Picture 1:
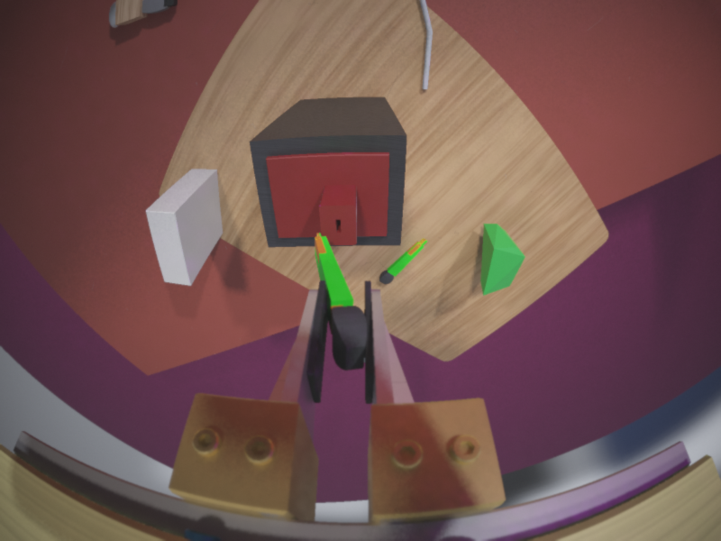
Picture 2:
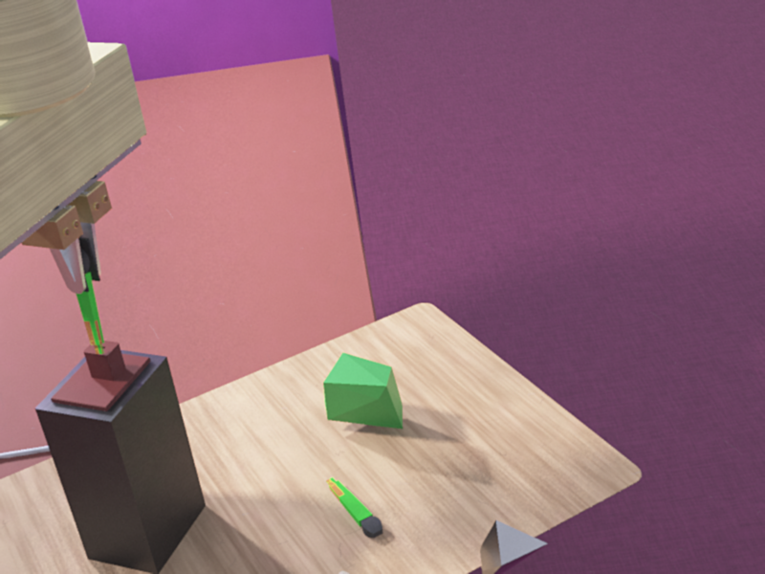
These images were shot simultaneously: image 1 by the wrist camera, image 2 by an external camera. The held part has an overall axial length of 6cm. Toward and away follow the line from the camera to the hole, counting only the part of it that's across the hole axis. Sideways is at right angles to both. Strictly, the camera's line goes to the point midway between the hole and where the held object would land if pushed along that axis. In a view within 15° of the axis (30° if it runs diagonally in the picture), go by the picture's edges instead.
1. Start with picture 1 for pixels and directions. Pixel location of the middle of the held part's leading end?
(318, 239)
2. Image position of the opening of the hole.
(338, 226)
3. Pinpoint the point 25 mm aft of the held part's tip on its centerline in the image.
(328, 273)
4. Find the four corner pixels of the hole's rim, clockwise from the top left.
(335, 219), (340, 219), (341, 232), (336, 232)
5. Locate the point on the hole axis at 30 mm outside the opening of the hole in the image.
(332, 281)
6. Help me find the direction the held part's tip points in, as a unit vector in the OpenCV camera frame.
[-0.23, -0.48, 0.85]
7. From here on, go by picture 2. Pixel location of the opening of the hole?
(101, 347)
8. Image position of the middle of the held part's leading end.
(100, 353)
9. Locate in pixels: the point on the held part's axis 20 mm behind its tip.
(91, 319)
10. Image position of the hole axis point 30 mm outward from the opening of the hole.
(87, 302)
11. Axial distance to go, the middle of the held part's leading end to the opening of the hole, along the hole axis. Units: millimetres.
1 mm
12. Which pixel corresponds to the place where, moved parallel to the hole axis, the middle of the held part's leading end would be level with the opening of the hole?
(100, 355)
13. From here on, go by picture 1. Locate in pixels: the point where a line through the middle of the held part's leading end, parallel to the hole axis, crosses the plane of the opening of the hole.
(318, 237)
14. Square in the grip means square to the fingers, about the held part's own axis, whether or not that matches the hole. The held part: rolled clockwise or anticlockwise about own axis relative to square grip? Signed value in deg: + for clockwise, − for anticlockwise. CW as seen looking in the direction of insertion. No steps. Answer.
3.4
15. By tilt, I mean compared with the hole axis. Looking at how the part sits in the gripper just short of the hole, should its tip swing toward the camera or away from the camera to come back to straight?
Its tip should swing 11.3° toward the camera.
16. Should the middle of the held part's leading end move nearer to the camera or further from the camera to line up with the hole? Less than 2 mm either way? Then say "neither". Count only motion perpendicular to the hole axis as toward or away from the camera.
nearer
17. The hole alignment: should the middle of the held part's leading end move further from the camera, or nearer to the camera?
nearer
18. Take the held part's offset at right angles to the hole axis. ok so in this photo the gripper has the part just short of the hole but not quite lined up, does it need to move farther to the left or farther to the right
farther to the right
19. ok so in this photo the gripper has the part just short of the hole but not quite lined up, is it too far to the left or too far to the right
too far to the left
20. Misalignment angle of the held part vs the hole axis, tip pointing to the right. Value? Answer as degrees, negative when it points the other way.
-11.5
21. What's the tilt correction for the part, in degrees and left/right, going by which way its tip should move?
11.5° right
